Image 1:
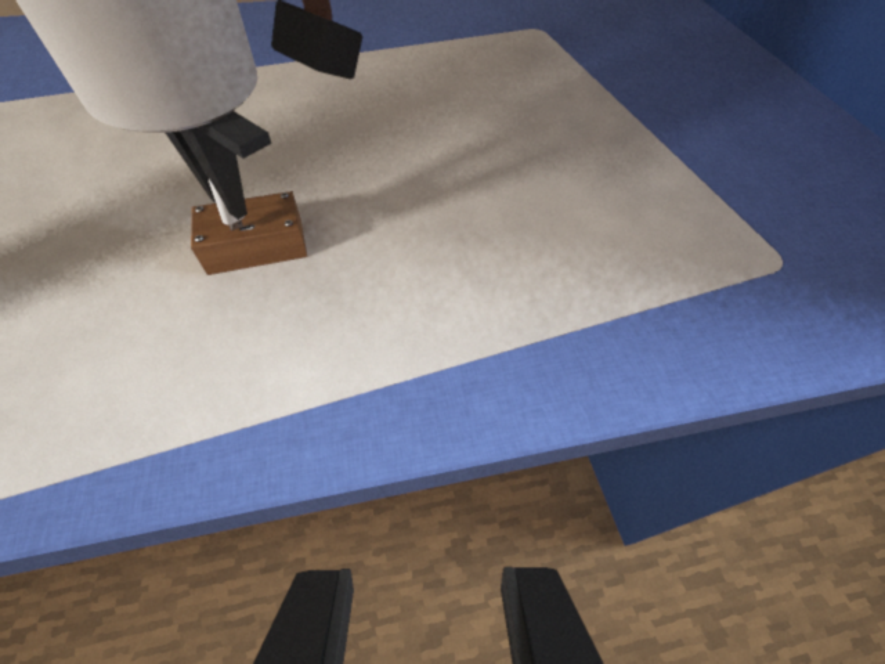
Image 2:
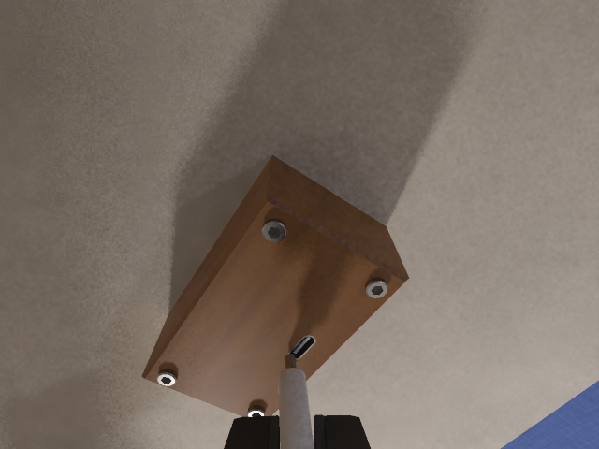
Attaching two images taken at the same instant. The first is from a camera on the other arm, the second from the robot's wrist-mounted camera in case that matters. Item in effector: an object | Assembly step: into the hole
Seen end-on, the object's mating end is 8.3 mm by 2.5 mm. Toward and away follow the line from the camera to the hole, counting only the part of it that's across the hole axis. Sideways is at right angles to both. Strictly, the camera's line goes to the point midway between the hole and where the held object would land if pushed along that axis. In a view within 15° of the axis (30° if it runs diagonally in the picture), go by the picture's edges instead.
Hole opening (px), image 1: (246,227)
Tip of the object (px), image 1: (236,227)
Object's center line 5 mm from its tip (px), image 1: (234,221)
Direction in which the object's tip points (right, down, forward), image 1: [-0.13, 0.56, 0.82]
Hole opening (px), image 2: (301,347)
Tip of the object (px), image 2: (290,365)
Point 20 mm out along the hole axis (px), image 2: (303,423)
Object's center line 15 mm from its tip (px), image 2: (294,417)
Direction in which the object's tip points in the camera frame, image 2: [-0.08, -0.40, 0.91]
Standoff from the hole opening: 1.5 mm
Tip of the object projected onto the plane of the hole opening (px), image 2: (290,360)
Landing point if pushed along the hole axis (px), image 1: (237,229)
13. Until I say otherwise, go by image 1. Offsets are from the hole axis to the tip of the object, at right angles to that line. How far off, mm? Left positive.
5.4 mm
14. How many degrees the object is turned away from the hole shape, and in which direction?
34° counterclockwise
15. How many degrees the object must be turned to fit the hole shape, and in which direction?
34° clockwise
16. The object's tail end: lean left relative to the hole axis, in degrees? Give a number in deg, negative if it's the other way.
-6
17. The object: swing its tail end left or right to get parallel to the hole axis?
Left
